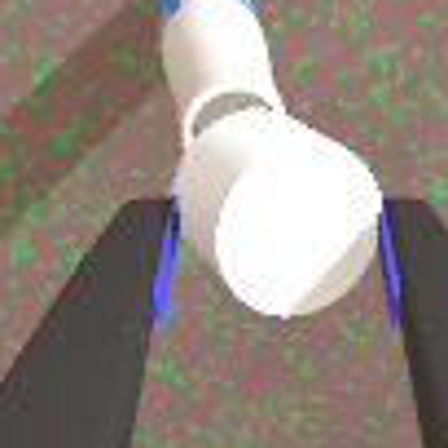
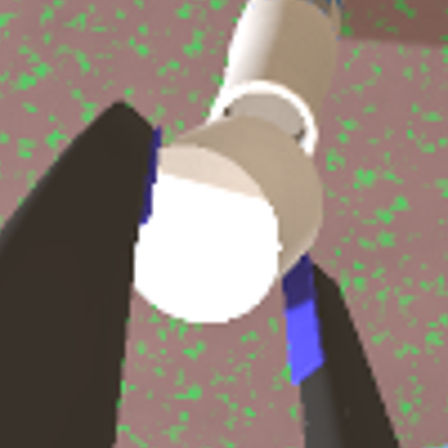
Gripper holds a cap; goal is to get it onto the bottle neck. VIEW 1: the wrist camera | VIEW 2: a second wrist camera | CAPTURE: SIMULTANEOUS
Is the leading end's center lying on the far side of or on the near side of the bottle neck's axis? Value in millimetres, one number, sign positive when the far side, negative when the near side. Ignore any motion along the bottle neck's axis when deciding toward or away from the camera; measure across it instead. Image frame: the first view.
-0.5
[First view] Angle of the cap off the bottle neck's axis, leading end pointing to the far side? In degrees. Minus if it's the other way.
+2
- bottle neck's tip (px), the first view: (235, 133)
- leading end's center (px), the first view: (249, 188)
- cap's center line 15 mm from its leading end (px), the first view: (288, 219)
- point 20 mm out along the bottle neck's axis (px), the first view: (247, 179)
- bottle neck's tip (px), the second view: (262, 133)
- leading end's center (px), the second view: (245, 194)
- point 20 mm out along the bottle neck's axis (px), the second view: (249, 179)
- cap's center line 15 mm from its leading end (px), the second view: (206, 224)
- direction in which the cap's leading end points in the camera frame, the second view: [0.39, -0.19, 0.90]
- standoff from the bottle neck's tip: 24.5 mm
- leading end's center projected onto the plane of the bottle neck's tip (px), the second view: (261, 136)
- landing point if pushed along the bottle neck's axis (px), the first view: (234, 130)
